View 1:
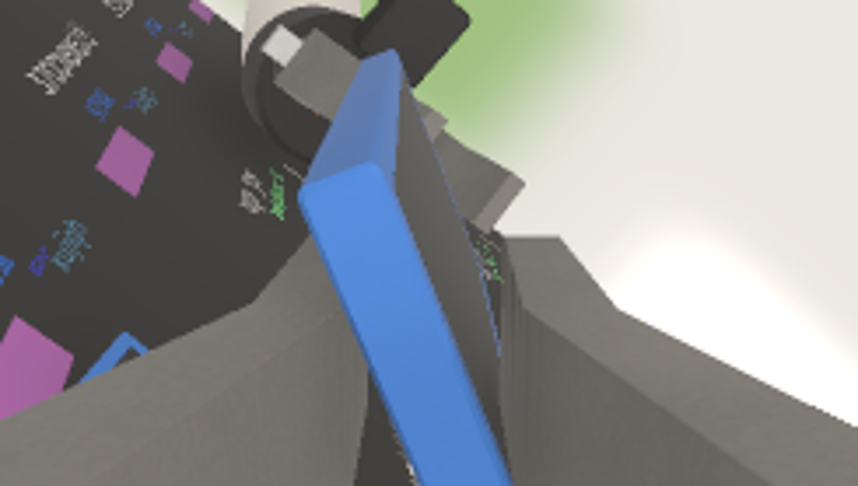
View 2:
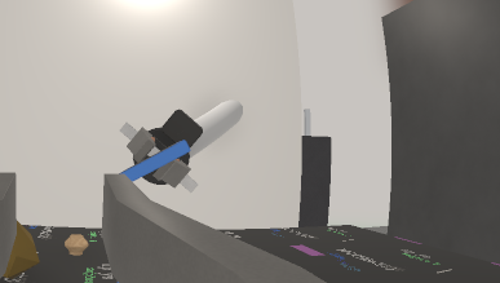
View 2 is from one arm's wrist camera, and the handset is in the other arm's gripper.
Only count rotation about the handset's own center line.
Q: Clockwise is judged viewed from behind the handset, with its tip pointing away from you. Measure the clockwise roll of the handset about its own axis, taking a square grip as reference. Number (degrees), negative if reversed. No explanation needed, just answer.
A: -22
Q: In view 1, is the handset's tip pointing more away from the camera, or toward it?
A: Away
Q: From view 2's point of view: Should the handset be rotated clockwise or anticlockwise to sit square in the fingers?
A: Anticlockwise
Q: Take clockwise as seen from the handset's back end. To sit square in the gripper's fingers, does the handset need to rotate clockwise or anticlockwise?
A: Clockwise
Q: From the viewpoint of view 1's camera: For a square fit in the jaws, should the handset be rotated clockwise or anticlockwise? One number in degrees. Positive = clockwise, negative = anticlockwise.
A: 22
